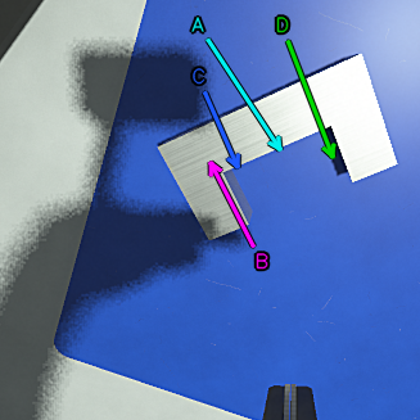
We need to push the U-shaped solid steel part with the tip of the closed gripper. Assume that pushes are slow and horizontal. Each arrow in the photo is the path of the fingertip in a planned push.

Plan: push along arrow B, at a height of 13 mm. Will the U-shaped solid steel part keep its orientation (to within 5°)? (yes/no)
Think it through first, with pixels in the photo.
The push goes from (253, 245) to (211, 163).
In the photo, it goes mostly up.
The center of mass is at (275, 141).
The push's line passes left of the center of mass.
Pushing up, left of the center of mass, turns it clockwise.
Answer: no
